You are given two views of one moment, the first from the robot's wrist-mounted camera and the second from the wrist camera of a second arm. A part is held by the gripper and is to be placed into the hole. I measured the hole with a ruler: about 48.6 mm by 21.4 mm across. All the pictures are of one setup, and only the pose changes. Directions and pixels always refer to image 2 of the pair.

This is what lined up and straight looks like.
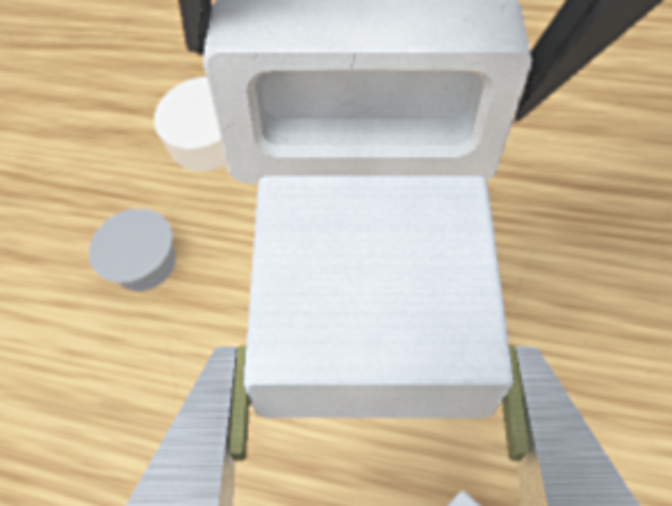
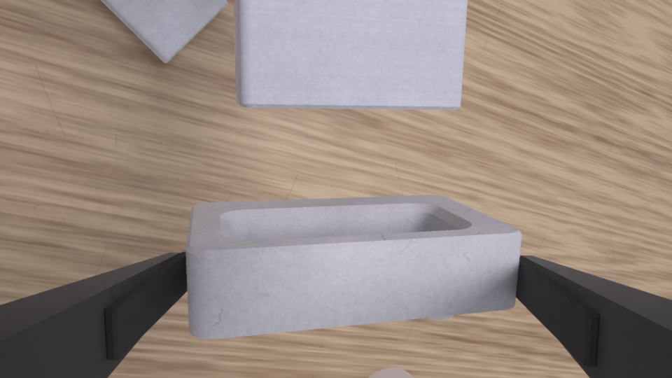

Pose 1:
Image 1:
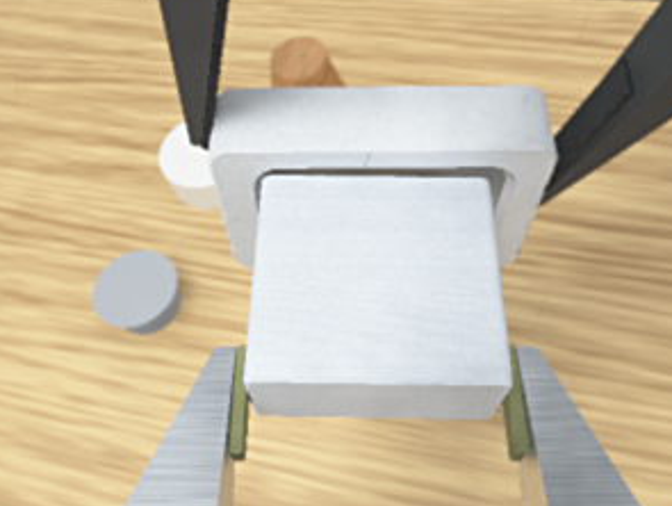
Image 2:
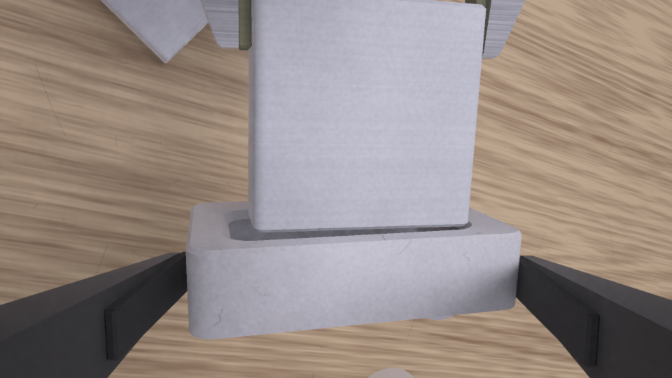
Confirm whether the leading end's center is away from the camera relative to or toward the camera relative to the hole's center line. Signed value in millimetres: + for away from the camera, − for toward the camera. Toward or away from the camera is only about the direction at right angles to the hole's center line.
-2.0
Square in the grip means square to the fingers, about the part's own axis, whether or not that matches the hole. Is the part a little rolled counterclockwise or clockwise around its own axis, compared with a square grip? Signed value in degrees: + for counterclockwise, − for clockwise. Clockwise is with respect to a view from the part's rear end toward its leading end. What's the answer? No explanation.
0
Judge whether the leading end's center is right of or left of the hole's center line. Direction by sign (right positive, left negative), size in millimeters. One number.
2.6
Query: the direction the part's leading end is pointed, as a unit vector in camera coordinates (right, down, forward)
[-0.03, 0.98, 0.18]

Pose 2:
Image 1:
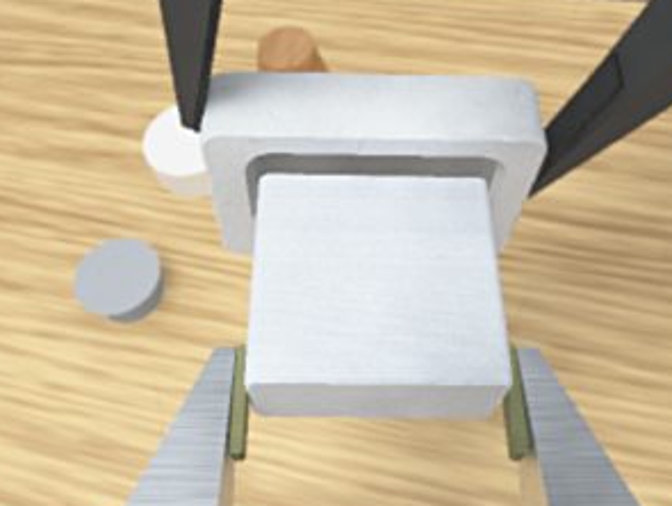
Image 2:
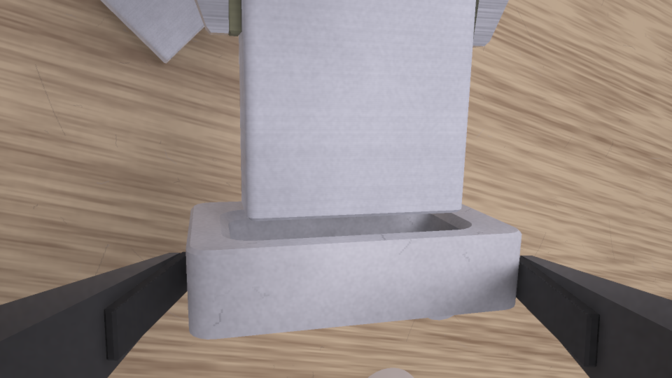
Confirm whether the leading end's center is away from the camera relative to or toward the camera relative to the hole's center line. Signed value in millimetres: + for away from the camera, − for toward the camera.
-1.7
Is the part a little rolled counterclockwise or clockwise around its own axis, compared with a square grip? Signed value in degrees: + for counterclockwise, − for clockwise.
-1
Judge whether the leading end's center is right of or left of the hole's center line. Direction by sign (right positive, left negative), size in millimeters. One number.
1.2
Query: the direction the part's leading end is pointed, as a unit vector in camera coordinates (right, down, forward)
[-0.02, 0.98, 0.19]

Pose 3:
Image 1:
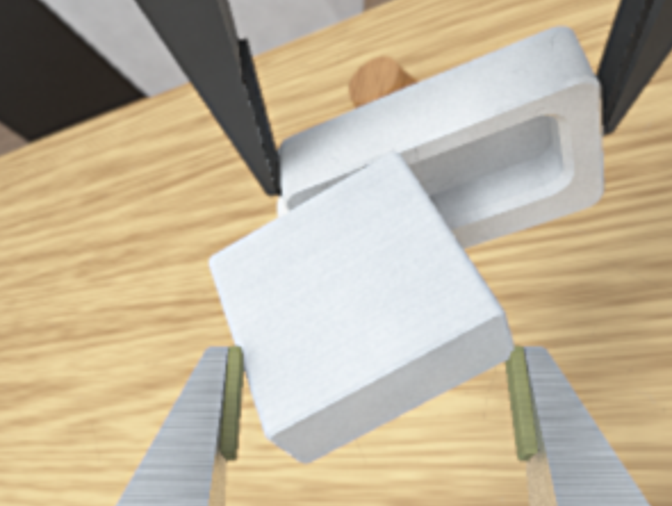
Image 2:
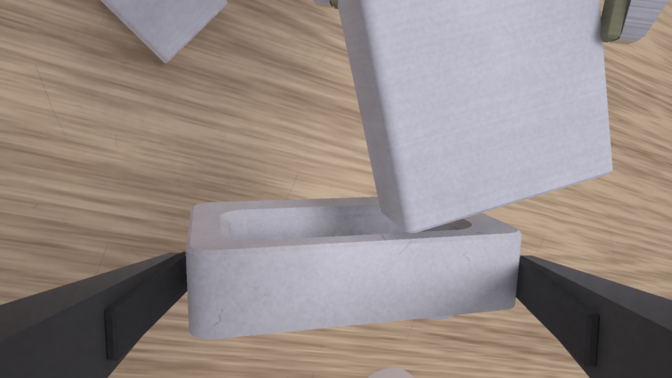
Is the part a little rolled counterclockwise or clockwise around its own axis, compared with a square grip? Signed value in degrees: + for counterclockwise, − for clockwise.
22
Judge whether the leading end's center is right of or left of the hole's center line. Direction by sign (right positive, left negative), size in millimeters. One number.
30.5
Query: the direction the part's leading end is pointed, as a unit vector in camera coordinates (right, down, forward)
[0.22, 0.94, 0.26]
